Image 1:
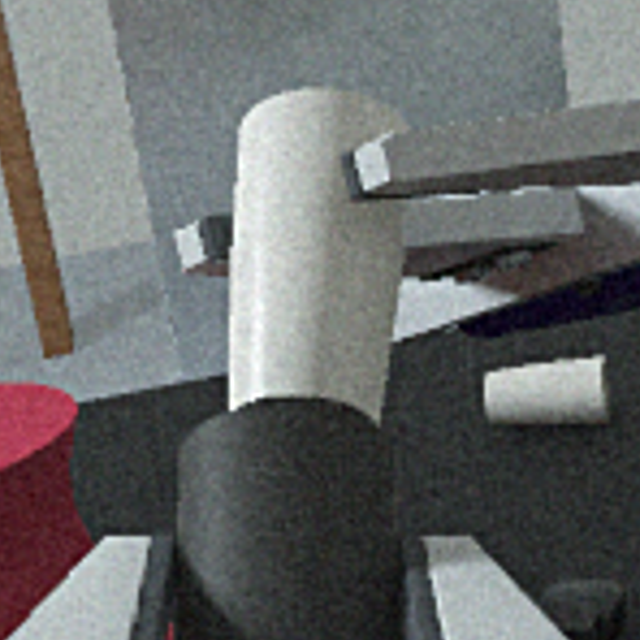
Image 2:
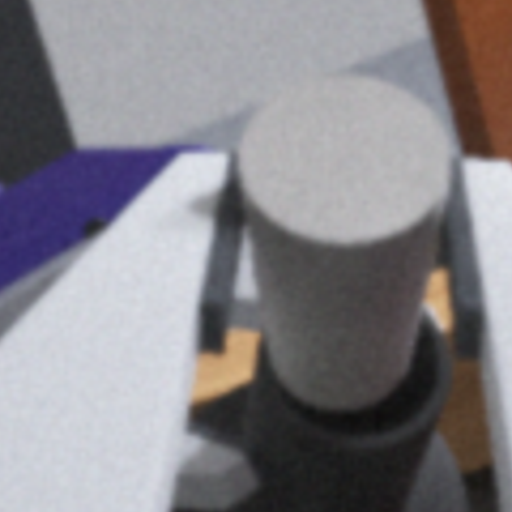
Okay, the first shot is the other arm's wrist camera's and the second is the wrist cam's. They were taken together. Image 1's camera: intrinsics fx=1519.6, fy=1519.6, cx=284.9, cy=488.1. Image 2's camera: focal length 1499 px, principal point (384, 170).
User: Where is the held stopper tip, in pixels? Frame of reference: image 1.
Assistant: (303, 426)
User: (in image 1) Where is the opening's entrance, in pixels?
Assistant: (287, 453)
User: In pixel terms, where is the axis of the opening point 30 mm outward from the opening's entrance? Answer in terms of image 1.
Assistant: (287, 224)
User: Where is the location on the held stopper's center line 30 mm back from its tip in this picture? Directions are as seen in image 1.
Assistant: (323, 187)
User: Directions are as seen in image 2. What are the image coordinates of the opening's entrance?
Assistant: (355, 359)
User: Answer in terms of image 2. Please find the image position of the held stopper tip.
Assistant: (340, 348)
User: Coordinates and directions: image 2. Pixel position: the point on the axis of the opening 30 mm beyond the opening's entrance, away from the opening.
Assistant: (395, 212)
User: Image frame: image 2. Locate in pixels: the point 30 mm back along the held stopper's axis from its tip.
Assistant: (344, 193)
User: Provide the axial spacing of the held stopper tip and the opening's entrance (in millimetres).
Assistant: 3 mm
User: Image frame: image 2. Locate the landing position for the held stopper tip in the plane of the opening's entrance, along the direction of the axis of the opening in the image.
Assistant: (337, 359)
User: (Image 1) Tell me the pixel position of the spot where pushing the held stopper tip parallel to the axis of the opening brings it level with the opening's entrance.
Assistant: (303, 447)
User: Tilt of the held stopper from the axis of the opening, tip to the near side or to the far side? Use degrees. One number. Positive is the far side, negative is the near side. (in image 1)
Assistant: 5
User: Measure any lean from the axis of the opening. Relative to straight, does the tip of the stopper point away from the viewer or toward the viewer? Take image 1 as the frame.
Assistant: away
